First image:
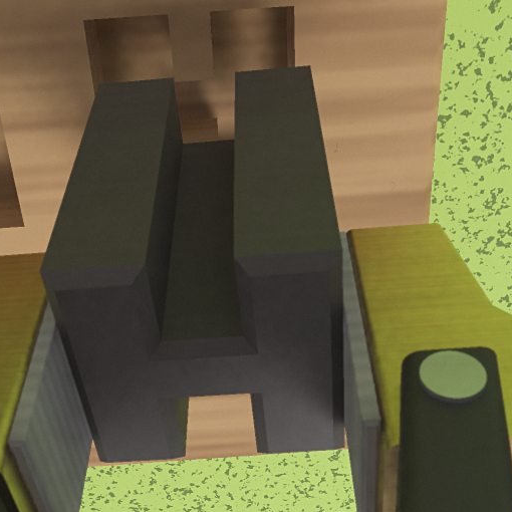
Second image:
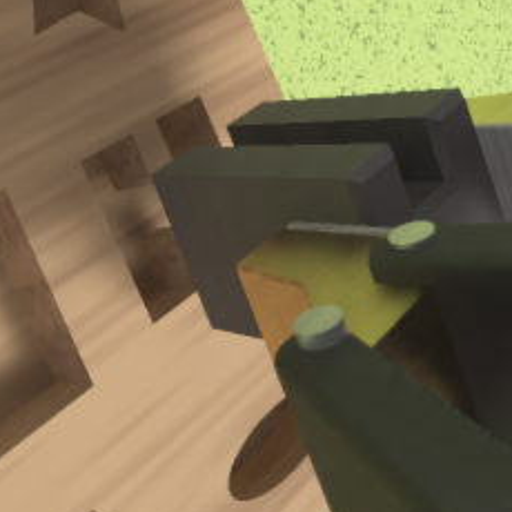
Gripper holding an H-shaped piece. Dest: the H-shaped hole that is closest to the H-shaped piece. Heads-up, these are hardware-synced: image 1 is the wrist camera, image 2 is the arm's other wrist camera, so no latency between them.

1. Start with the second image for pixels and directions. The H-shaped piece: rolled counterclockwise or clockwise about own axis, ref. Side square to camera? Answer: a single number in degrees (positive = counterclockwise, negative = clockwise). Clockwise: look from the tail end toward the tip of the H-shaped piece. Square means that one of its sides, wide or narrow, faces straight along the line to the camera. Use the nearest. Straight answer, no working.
31

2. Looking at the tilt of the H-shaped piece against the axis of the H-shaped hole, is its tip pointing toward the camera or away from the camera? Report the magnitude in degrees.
0°

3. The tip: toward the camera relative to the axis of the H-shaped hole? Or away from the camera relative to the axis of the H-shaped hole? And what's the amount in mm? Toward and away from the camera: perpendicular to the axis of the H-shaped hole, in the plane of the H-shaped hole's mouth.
Away, 3.1 mm

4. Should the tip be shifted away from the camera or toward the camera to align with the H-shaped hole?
Toward

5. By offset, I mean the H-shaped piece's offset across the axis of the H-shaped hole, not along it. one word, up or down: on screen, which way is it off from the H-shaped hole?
down

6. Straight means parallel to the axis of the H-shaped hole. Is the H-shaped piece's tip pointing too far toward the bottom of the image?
No

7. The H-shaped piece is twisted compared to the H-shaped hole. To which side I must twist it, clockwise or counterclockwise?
Clockwise

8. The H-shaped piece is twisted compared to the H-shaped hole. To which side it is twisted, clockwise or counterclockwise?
Counterclockwise
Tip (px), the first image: [215, 161]
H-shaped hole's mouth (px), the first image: [197, 114]
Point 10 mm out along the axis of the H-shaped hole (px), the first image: [197, 141]
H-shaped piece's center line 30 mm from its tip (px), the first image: [208, 318]
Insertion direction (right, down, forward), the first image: [-0.04, -0.52, 0.85]
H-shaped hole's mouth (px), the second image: [177, 203]
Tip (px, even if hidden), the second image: [232, 210]
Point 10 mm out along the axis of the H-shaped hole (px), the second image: [218, 196]
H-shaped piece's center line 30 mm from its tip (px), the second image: [392, 220]
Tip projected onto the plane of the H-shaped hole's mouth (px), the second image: [194, 215]
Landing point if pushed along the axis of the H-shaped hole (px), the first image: [214, 135]

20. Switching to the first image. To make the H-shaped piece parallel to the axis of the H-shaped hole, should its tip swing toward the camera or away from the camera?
Away

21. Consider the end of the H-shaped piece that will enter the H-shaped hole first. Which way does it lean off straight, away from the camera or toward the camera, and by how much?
Toward the camera, 7°
